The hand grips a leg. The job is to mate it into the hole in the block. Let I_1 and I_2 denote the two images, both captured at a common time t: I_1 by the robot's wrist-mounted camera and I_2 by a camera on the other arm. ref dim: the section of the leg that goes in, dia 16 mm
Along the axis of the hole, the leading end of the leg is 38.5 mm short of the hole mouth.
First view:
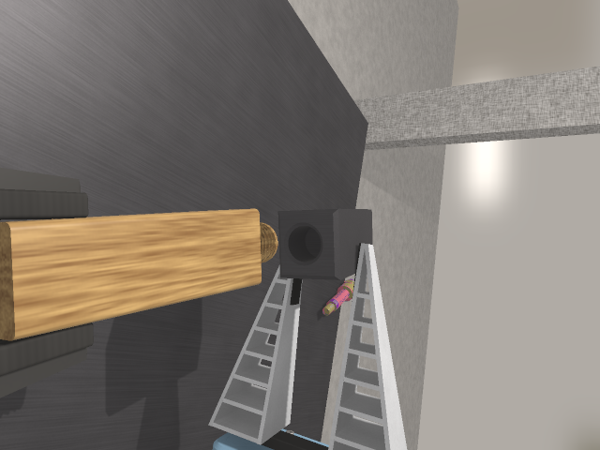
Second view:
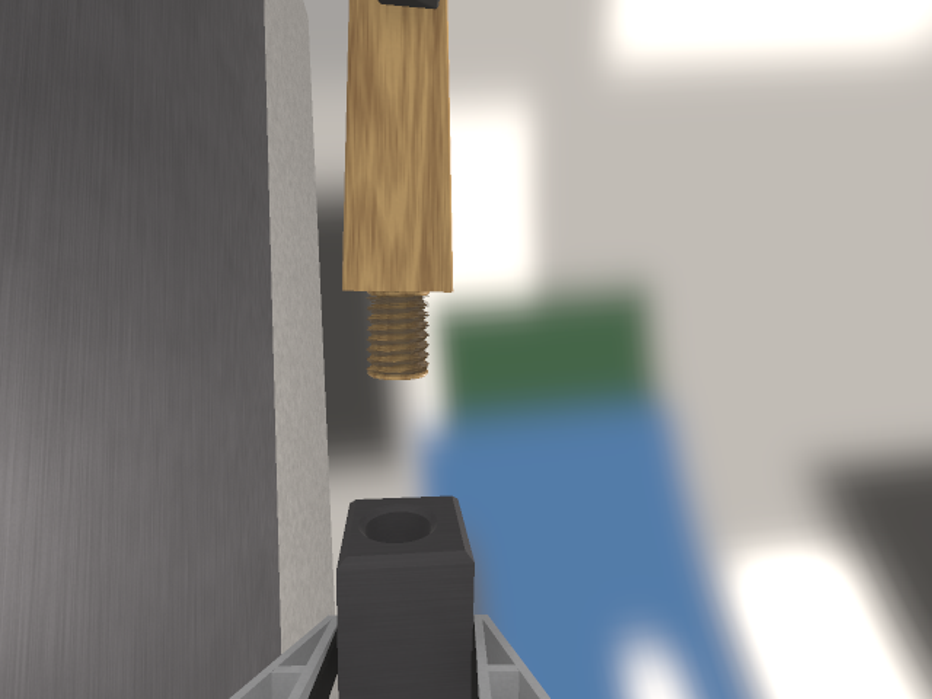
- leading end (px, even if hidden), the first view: (260, 242)
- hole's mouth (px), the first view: (302, 244)
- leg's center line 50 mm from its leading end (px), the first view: (169, 254)
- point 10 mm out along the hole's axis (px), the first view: (293, 245)
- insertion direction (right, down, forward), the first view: [0.42, -0.03, 0.91]
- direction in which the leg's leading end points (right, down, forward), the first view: [0.42, -0.03, 0.91]
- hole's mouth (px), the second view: (398, 522)
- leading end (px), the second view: (398, 374)
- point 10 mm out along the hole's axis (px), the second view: (398, 485)
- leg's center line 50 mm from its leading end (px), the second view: (398, 169)
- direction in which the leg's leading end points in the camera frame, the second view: [-0.02, 0.99, 0.15]
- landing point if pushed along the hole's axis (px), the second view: (397, 515)
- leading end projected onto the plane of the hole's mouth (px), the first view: (302, 236)
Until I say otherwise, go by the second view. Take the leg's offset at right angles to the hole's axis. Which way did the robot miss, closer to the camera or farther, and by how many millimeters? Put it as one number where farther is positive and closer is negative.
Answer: +3 mm
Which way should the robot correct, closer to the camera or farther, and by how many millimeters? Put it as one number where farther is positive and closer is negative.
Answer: -3 mm
